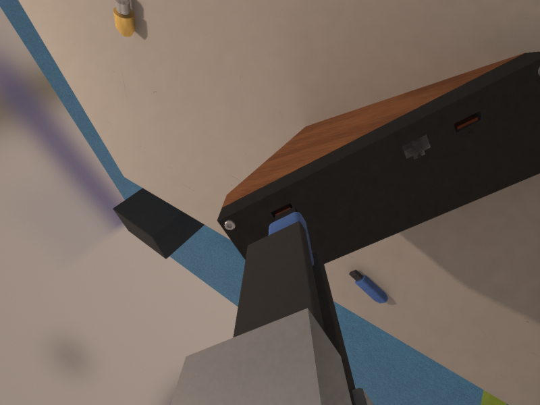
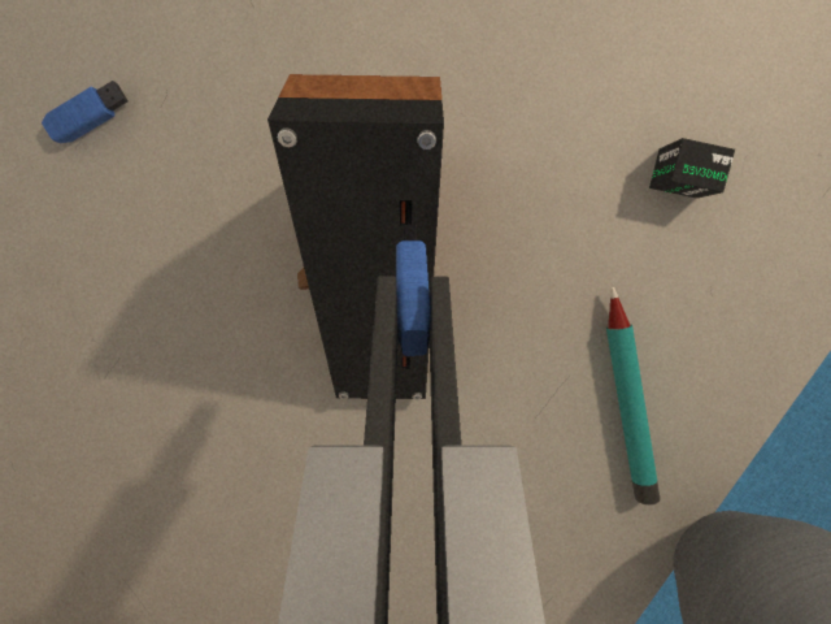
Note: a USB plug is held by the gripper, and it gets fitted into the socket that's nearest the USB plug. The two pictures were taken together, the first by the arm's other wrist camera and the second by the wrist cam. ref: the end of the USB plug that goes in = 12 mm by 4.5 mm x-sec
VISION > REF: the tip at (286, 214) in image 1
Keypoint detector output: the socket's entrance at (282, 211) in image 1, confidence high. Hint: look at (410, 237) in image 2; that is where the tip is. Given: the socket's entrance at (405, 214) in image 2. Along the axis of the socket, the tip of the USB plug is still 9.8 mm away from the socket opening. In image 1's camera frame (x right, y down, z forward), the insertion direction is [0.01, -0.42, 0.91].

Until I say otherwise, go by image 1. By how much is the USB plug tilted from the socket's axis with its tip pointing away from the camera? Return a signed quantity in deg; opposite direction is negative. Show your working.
If it were straight, the USB plug would be seen about 28° from end-on
It's seen about 26° from end-on
Its tail end leans 28 - 26 = 2° towards the camera, so its tip points away from the camera
=> 2
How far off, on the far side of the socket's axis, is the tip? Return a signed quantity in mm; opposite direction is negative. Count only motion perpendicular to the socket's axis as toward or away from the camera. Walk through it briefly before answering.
Image 1: tip at (286, 214), socket at (282, 211)
Image 2: tip at (410, 237), socket at (405, 214)
Let g be the gap along the axis, d the offset away from image 1's camera, and s the offset to the right in image 1
s ≈ 2.2 mm
In image 1 it looks 1.9 mm out along the axis: 0.45 g + 0.89 d - 0.01 s = 1.9
In image 2 it looks 8.3 mm out along the axis: 0.59 g - 0.31 d + 0.75 s = 8.3
Solving: g = 9.8 mm, d = -2.8 mm
=> -2.8
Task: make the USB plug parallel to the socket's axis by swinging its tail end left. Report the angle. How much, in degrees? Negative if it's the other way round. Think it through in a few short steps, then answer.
Tip at (286, 214)
10 mm back along its center line: (287, 223)
If it were straight, that would be at (287, 224)
The difference has a component of 0.2 px left
At about 2.05 px/mm, that's 0.2 / 2.05 = 0.1 mm
Its tail end leans asin(0.1 / 10) = 1° that way, so its tip points right
=> -1
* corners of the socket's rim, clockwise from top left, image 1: (270, 212), (290, 203), (294, 210), (274, 219)
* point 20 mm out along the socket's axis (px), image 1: (283, 229)
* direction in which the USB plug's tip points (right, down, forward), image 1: [0.03, -0.39, 0.92]
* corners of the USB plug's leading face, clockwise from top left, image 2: (403, 224), (416, 223), (416, 249), (404, 249)
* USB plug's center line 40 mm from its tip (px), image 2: (413, 318)
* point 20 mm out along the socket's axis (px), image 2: (405, 248)
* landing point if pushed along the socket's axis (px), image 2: (410, 220)
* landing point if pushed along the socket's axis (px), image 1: (286, 206)
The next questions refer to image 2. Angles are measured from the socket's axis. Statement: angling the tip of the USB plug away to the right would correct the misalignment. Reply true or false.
true
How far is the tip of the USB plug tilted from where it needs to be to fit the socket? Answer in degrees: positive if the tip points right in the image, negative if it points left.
-2°
